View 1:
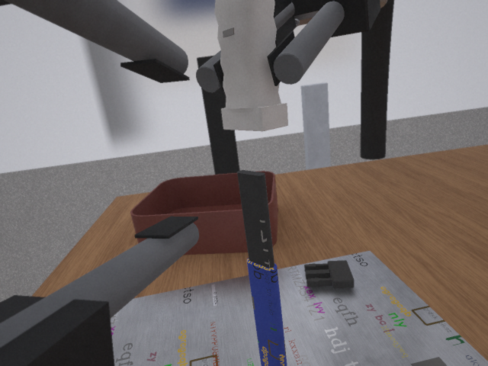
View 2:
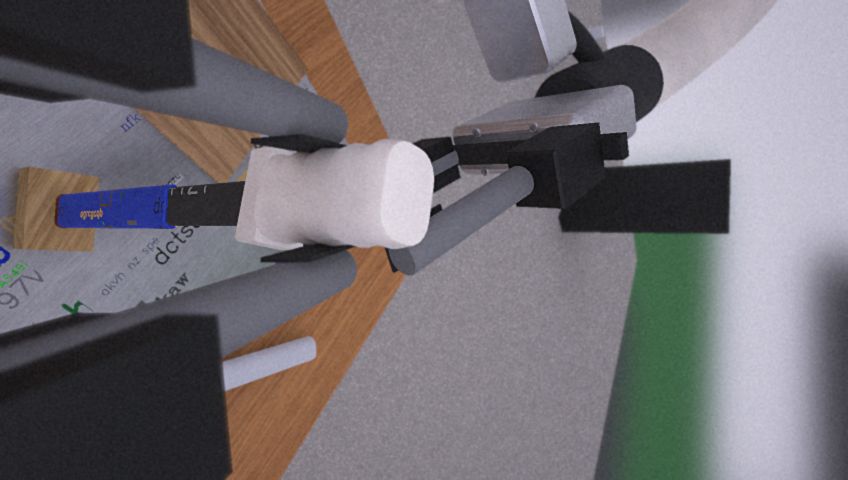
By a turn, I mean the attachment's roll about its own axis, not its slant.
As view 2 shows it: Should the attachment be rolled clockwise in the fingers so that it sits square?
no
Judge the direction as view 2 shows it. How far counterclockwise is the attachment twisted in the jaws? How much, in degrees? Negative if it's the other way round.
-17
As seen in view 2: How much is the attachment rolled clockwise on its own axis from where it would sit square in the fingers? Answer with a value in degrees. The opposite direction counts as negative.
17
